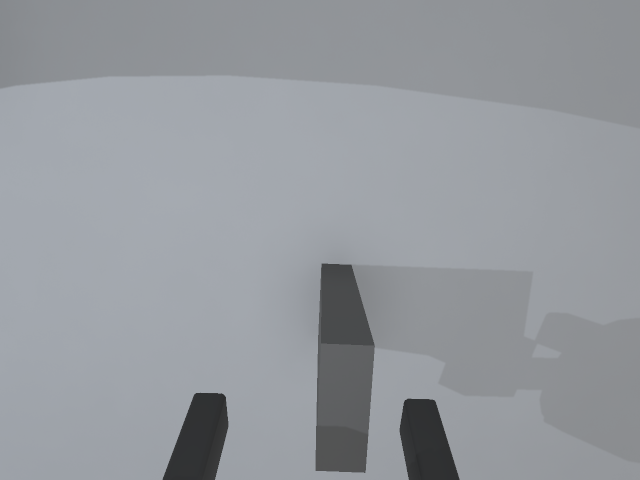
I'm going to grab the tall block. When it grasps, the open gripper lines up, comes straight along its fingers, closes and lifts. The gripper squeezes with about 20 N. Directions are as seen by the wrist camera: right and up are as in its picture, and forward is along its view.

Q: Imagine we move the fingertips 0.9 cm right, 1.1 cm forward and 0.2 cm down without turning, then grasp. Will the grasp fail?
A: No

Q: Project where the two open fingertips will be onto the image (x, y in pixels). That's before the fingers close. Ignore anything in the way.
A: (261, 400) and (420, 404)

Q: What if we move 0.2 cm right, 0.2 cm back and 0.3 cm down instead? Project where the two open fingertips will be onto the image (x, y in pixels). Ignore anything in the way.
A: (232, 420) and (407, 425)
